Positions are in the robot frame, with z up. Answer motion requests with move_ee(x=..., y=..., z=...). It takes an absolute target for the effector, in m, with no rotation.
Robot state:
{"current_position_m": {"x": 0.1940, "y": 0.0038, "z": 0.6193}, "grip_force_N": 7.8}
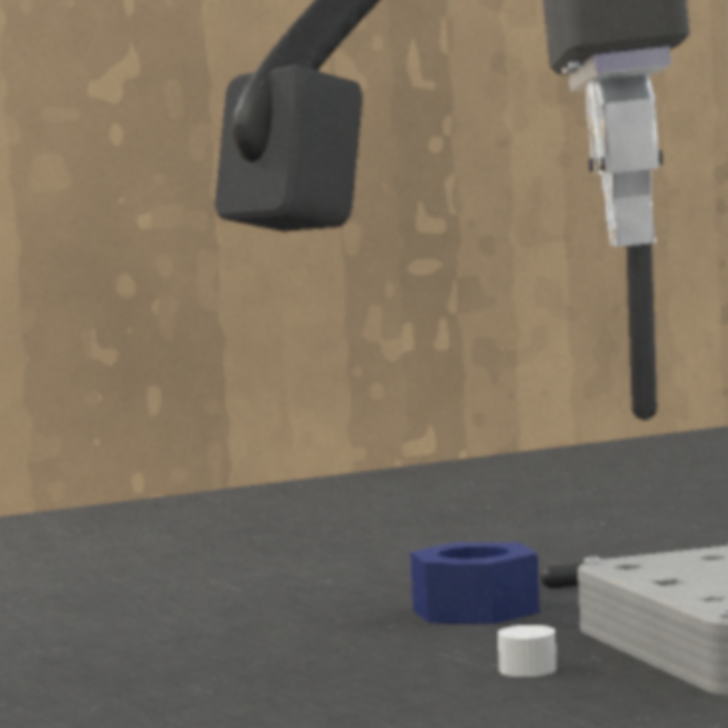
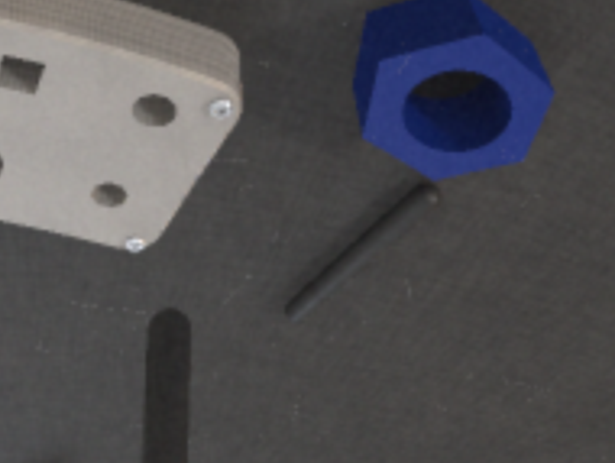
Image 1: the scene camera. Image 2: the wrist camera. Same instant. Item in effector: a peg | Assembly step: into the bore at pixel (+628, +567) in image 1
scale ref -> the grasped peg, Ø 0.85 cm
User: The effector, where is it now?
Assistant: {"x": 0.1940, "y": 0.0038, "z": 0.6193}
